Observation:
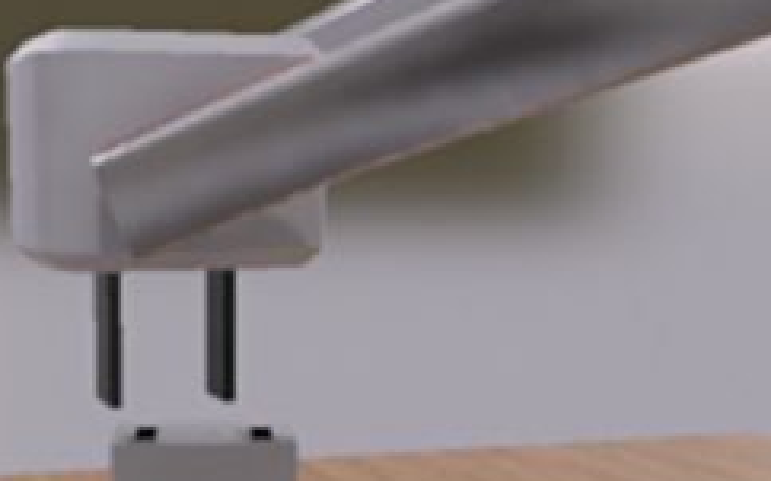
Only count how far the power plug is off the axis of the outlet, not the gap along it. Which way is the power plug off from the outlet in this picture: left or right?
left
